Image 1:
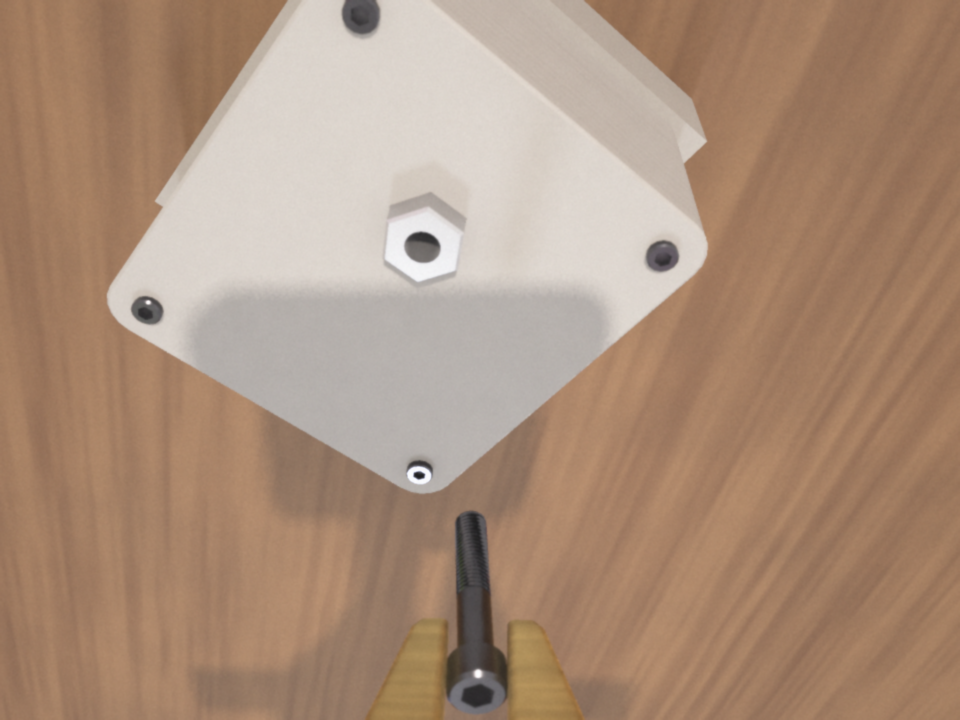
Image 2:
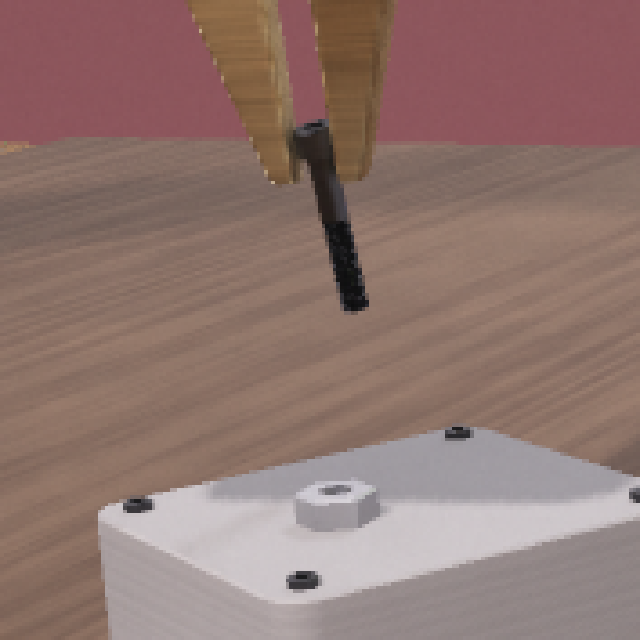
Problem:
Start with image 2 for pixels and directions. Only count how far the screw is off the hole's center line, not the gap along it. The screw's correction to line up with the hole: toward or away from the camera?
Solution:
Toward

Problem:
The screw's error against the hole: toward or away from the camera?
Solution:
Away

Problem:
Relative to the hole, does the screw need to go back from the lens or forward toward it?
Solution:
Forward toward the lens, 29.1 mm.

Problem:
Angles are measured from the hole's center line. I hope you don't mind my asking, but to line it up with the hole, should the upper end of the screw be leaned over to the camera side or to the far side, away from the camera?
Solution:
Far side

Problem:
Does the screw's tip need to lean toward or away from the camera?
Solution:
It needs to lean toward the camera.

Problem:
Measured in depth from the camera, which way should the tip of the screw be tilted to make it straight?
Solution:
Toward the camera

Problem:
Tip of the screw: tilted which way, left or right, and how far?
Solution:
8° to the right

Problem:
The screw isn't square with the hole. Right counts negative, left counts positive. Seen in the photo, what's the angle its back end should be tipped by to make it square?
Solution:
-8°

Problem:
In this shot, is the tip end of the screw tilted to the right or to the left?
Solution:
It's tilted to the right.

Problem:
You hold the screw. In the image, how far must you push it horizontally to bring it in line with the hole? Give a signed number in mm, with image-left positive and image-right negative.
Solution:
+4.7 mm

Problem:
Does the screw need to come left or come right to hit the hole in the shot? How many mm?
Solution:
Left, 4.7 mm
